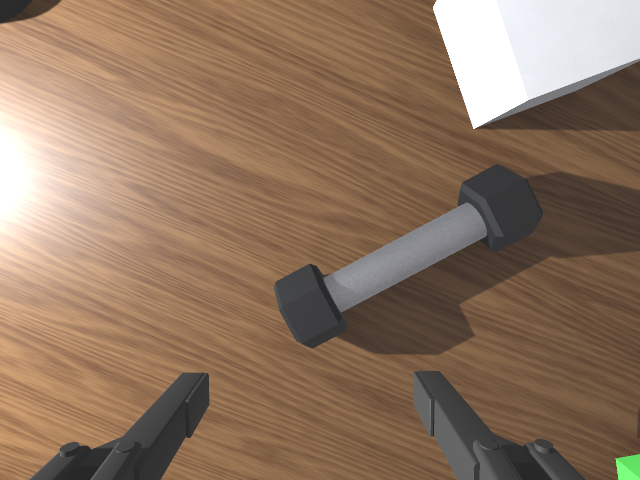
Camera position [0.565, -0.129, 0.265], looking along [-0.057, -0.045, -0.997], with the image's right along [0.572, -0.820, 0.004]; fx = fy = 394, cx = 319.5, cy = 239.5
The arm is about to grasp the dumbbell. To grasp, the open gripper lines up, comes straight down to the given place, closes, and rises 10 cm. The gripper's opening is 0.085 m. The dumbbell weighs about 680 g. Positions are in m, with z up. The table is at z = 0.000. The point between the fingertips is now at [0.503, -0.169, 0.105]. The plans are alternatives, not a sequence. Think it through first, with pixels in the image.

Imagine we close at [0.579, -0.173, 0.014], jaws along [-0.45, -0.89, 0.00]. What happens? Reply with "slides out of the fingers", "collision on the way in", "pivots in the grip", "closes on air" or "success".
Open fingertips: [356, 174] and [418, 291]
Their height above the table: 0.014 m
Way in: clear.
The fingers overlap it by 0.019 m from their tips.
Width at the pads: 0.023 m
Once gripped, the pads press on it head-on.
Weight: about 680 g
Center of mass: [403, 257], 0.001 m horizontally from the middle of where it's gripped
The pads can hold that.
Answer: success

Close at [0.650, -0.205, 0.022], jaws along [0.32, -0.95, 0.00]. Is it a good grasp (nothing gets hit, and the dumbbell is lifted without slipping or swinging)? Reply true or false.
Open fingertips: [435, 147] and [567, 187]
Their height above the table: 0.022 m
Way in: clear.
The fingers overlap it by 0.019 m from their tips.
They meet a corner or a slope.
That's too steep for friction to hold.
Answer: false

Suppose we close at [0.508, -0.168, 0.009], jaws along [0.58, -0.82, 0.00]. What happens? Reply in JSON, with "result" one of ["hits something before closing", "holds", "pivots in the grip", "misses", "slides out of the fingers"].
Open fingertips: [253, 316] and [382, 315]
Their height above the table: 0.009 m
Way in: clear.
The fingers overlap it by 0.033 m from their tips.
Width at the pads: 0.038 m
Once gripped, the pads press on it about 15° from head-on.
Weight: about 680 g
Center of mass: [403, 257], 0.067 m horizontally from the middle of where it's gripped
That's more twist than the pads can resist.
Answer: {"result": "pivots in the grip"}

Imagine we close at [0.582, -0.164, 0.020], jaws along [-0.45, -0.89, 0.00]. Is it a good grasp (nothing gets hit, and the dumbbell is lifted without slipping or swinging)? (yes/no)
Open fingertips: [348, 160] and [412, 280]
Their height above the table: 0.020 m
Way in: clear.
The fingers overlap it by 0.013 m from their tips.
Width at the pads: 0.023 m
Once gripped, the pads press on it head-on.
Weight: about 680 g
Center of mass: [403, 257], 0.001 m horizontally from the middle of where it's gripped
The pads can hold that.
Answer: yes
